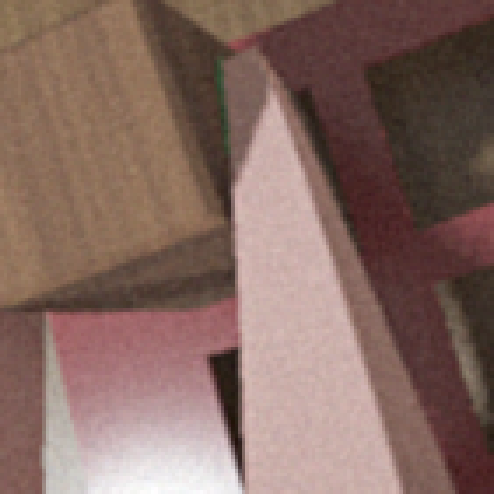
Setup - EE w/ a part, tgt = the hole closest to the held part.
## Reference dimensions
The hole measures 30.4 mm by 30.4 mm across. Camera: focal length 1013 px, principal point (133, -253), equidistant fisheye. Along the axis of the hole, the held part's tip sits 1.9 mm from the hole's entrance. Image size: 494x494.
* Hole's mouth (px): (251, 196)
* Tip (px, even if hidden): (249, 201)
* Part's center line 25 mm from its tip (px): (197, 187)
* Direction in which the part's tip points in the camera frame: [0.41, 0.48, 0.78]
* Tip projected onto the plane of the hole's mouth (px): (253, 202)
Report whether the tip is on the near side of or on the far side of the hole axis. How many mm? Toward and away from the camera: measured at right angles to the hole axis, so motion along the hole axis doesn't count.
0.6 mm to the near side
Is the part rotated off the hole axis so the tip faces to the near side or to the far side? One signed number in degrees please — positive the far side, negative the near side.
-1
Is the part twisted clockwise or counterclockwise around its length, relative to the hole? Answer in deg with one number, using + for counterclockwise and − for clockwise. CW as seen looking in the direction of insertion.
5
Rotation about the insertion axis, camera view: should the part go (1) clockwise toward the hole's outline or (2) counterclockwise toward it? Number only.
1
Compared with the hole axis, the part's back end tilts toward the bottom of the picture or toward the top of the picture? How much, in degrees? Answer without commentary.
1° down
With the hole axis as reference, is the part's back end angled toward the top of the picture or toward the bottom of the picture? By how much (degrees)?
1° down
